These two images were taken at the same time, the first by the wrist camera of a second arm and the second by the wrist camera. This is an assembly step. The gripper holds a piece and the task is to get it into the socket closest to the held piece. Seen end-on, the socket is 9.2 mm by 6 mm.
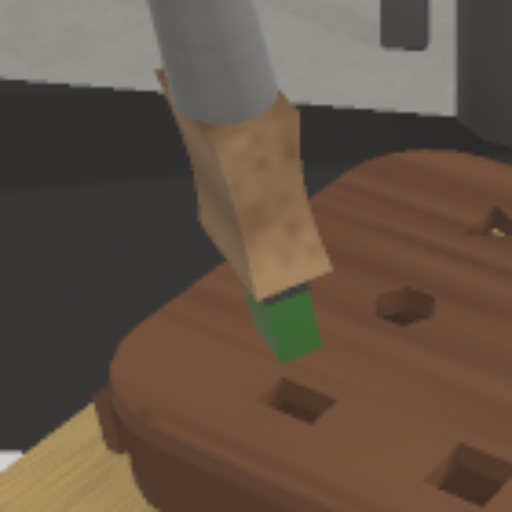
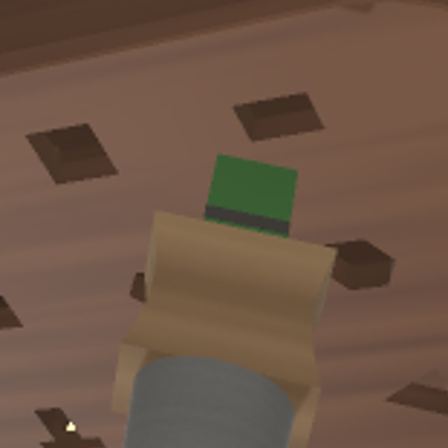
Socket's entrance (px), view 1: (296, 400)
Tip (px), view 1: (288, 338)
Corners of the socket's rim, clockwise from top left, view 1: (255, 400), (282, 377), (338, 400), (311, 424)
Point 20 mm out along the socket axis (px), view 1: (281, 268)
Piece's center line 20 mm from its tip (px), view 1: (251, 195)
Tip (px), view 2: (254, 179)
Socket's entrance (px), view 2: (278, 117)
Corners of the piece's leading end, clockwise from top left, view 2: (219, 153), (296, 169), (288, 205), (213, 190)
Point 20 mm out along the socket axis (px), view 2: (252, 248)
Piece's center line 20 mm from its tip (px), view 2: (230, 307)
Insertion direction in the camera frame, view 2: [0.24, -0.61, 0.75]
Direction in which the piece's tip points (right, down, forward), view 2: [0.22, -0.52, 0.83]
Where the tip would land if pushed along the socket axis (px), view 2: (268, 112)
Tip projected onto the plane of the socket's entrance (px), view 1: (296, 406)
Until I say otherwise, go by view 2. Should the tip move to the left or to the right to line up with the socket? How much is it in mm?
1.2 mm right
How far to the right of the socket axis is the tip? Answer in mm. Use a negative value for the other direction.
-1.2
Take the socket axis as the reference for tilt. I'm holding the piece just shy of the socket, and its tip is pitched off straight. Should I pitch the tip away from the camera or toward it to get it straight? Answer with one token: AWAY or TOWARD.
TOWARD
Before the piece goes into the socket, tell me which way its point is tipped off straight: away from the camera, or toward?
Away
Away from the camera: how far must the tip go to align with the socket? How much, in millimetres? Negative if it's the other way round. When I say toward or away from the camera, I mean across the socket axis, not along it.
0.5
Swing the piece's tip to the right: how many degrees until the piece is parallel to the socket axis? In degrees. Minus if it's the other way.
1
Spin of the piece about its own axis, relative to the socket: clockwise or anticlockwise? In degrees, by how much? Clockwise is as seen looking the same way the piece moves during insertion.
30 degrees clockwise
